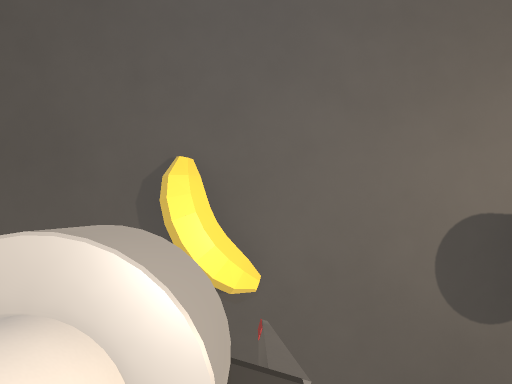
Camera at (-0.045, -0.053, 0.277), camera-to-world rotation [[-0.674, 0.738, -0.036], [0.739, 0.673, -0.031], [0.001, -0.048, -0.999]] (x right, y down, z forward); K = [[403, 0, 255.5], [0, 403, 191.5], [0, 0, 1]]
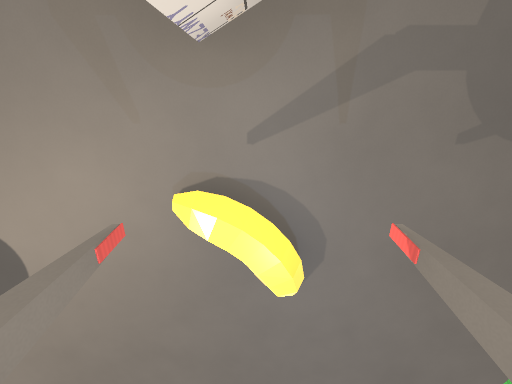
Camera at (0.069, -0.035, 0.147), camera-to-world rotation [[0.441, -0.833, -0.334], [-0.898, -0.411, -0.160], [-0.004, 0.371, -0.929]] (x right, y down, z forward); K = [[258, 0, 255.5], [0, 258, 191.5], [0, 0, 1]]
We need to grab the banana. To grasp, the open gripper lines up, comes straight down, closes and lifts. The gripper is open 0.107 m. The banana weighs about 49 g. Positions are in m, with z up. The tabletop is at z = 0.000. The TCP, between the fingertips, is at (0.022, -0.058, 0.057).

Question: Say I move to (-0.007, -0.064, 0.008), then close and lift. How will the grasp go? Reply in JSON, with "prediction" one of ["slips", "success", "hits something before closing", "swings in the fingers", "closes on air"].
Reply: {"prediction": "success"}

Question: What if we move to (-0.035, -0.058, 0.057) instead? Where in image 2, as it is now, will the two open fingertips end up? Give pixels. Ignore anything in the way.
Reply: (91, 323) and (316, 324)

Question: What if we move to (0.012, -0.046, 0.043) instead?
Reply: (106, 220) and (339, 221)

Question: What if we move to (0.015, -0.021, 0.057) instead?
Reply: (24, 206) and (299, 206)

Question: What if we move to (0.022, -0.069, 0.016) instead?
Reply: (178, 199) and (371, 199)

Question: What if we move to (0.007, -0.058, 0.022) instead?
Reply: (147, 218) and (343, 219)
